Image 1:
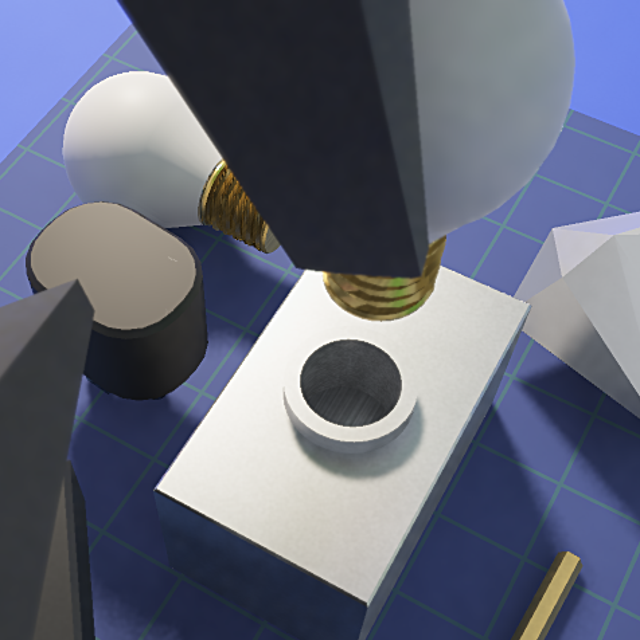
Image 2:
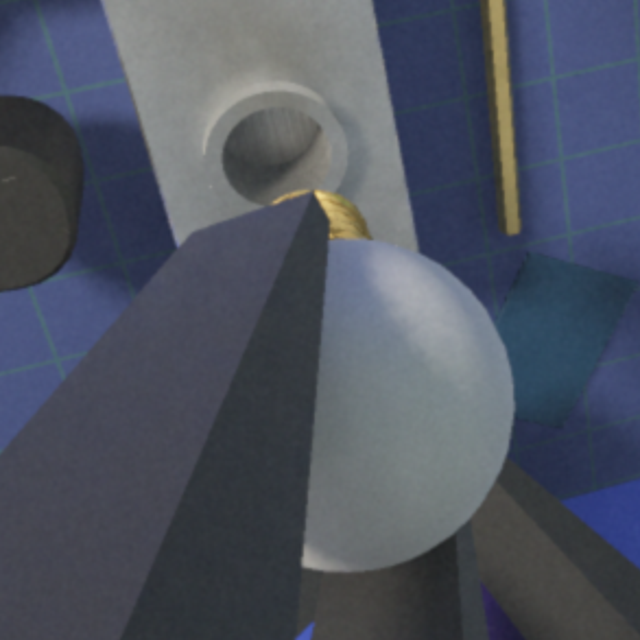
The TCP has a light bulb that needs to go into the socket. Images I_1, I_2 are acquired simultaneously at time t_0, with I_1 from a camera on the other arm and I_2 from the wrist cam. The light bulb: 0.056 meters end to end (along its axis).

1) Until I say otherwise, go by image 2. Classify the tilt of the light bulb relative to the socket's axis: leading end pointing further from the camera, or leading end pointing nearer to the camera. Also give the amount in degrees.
0°

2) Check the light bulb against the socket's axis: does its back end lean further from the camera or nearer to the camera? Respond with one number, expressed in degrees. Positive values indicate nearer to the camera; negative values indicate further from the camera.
0

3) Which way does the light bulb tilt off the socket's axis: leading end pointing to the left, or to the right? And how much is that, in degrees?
0°

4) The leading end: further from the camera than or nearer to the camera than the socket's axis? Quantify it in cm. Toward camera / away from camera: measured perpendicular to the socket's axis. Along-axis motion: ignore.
0.0 cm
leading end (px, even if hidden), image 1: (377, 277)
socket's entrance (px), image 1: (350, 382)
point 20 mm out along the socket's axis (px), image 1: (360, 317)
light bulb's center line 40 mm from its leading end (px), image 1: (413, 65)
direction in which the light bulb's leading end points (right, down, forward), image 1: [0.01, 0.49, 0.87]
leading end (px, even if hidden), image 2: (308, 241)
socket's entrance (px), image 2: (277, 158)
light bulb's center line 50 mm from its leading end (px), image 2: (369, 471)
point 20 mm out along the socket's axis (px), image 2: (290, 211)
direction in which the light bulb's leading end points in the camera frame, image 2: [-0.23, -0.45, 0.87]
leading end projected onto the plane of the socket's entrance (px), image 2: (285, 153)
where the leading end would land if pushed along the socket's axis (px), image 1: (359, 384)
